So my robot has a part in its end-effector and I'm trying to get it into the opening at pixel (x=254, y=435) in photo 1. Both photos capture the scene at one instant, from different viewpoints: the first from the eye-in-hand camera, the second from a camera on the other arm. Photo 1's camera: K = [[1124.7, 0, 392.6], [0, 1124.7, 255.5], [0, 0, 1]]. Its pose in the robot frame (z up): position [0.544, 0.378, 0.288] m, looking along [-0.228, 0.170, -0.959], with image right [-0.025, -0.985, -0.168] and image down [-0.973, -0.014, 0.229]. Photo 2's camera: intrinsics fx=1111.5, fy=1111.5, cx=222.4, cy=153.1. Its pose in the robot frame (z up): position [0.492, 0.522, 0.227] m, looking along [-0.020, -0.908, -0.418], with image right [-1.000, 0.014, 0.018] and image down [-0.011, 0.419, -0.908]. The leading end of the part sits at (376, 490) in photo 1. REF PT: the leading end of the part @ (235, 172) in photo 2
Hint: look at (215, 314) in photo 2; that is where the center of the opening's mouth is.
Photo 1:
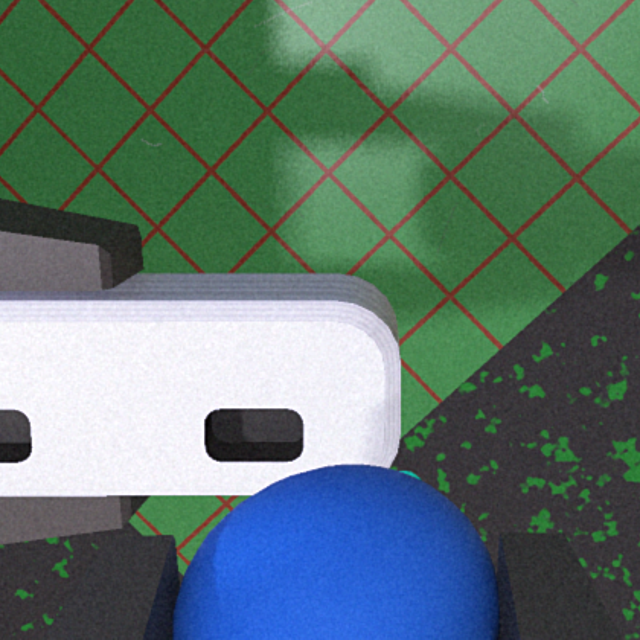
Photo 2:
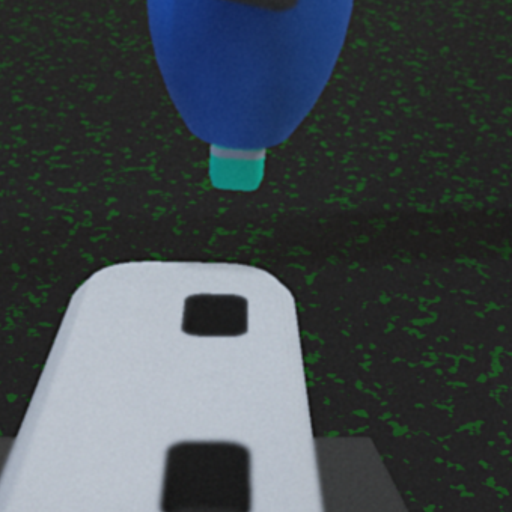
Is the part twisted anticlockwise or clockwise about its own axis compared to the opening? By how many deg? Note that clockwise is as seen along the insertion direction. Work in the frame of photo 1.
0 degrees
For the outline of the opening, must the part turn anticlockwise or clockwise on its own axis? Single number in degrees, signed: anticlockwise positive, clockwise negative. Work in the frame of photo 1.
0
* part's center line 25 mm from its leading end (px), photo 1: (336, 615)
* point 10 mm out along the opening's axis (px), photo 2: (216, 226)
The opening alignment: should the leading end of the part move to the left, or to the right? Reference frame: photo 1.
left
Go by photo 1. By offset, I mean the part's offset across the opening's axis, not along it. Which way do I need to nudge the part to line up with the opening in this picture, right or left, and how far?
Left, 15 mm
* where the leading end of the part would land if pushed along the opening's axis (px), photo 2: (233, 266)
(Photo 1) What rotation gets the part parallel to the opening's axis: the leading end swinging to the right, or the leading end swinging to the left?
left
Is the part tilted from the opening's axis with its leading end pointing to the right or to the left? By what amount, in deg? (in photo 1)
right, 8 degrees
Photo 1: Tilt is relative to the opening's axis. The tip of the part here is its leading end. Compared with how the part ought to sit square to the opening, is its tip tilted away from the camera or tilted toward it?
Toward it
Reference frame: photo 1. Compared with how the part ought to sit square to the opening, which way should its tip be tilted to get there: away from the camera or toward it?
Away from the camera
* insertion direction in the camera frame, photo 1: [-0.02, -0.23, 0.97]
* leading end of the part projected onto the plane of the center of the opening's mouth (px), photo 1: (376, 449)
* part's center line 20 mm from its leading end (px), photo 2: (248, 9)
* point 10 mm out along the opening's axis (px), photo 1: (245, 468)
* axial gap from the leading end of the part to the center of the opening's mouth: 12 mm
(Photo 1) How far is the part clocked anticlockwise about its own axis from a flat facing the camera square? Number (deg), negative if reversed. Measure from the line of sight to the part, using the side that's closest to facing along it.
+16
